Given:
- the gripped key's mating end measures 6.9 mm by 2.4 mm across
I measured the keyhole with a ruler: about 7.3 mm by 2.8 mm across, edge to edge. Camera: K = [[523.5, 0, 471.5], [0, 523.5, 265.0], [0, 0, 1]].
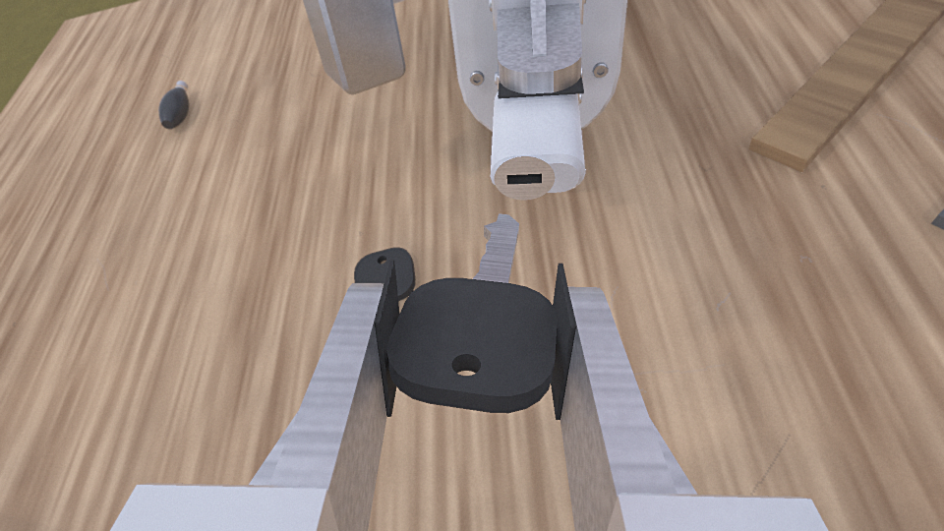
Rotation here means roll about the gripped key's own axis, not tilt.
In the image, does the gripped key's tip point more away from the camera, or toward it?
Away
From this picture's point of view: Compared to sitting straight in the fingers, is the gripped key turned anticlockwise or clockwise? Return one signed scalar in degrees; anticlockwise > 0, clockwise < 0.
0.0
